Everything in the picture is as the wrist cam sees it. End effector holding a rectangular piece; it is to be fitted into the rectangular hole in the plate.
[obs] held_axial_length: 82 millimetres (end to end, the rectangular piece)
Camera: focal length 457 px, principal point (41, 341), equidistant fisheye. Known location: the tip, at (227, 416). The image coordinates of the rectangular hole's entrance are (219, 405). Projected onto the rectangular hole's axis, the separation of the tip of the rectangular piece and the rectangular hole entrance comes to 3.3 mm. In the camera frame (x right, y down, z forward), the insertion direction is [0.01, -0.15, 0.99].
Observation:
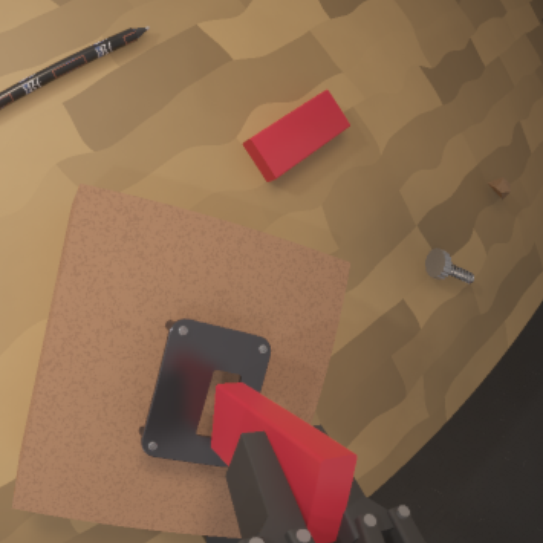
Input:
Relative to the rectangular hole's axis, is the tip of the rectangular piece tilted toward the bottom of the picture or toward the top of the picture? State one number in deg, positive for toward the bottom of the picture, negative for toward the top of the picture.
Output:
-1
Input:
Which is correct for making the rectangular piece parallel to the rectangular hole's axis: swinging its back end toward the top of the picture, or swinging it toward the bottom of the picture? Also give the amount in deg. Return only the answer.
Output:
Up, 1°
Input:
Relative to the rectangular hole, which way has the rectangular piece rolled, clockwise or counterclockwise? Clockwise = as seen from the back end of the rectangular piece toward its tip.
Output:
Counterclockwise
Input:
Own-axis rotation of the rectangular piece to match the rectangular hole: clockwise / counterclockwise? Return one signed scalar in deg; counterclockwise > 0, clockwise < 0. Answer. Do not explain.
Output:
-13
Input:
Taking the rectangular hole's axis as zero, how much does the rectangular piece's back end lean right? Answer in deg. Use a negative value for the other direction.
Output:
2
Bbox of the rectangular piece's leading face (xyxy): [210, 382, 244, 449]
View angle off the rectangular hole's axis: 27°
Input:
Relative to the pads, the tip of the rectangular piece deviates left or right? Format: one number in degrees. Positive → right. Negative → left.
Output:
-2
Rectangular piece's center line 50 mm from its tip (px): (281, 461)
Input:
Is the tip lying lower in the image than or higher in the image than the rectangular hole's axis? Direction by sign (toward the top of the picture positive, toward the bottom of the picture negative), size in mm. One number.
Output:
-4.1
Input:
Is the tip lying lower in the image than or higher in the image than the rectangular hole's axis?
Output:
Lower
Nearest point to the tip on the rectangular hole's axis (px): (221, 407)
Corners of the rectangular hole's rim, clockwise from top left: (214, 369), (242, 375), (223, 440), (195, 435)
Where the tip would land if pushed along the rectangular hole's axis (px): (225, 414)
